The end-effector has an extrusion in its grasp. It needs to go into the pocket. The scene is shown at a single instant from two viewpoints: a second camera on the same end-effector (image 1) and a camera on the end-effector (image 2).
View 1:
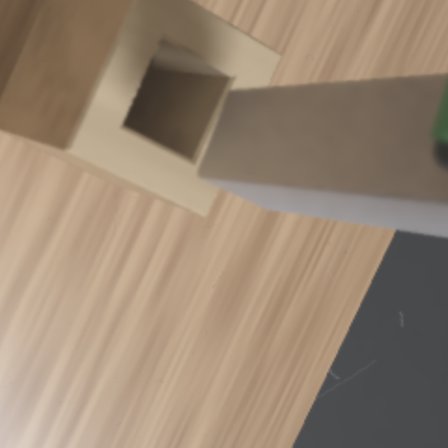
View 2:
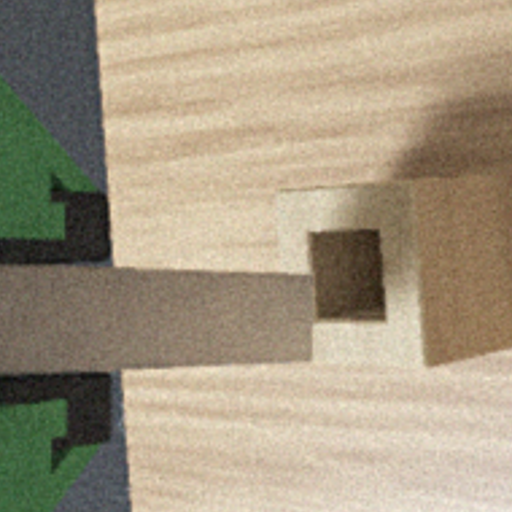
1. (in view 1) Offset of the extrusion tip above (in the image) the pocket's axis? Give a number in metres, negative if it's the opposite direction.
-0.0038
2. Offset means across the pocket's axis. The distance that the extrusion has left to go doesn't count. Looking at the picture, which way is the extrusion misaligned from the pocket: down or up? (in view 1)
Down
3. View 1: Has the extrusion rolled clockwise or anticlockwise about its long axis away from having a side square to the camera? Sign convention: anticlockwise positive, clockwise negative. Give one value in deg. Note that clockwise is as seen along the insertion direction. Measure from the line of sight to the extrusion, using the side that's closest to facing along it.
-20
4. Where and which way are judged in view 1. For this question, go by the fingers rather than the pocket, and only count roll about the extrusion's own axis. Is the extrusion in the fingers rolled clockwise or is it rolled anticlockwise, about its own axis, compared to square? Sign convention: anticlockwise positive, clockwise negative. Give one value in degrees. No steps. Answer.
0
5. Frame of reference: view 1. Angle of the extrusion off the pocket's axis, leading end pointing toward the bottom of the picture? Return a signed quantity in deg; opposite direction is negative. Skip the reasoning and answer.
7
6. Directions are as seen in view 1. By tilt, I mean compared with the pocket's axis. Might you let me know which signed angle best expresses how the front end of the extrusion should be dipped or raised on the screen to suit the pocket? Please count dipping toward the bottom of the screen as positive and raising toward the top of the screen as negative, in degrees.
-7°
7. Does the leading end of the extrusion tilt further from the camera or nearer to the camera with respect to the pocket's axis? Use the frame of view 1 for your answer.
further
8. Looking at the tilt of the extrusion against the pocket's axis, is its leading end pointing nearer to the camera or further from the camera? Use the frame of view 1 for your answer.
further
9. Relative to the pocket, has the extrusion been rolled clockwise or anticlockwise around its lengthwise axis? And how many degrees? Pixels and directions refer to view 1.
0 degrees
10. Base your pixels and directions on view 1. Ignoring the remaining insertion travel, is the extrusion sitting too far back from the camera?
Yes.
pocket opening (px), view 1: [179, 101]
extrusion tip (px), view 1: [251, 150]
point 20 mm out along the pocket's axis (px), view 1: [318, 122]
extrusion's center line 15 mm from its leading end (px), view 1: [367, 155]
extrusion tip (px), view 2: [277, 317]
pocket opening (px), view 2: [345, 275]
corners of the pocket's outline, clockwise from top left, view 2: [308, 231], [377, 229], [385, 321], [314, 319]
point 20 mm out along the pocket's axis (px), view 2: [228, 293]
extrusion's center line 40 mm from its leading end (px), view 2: [20, 318]
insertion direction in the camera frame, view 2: [0.71, -0.03, 0.70]
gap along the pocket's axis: 0.0093 m
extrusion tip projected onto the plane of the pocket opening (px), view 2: [329, 308]
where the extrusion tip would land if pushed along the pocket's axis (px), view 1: [193, 137]
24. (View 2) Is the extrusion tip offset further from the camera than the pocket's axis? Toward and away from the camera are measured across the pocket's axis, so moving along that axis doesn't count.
yes
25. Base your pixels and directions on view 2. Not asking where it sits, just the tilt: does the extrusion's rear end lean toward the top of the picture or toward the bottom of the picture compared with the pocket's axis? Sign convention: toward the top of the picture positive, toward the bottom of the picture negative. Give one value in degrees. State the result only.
6
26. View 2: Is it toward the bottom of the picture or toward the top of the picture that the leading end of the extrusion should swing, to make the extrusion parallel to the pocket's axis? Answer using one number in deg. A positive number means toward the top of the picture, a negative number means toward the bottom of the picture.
6
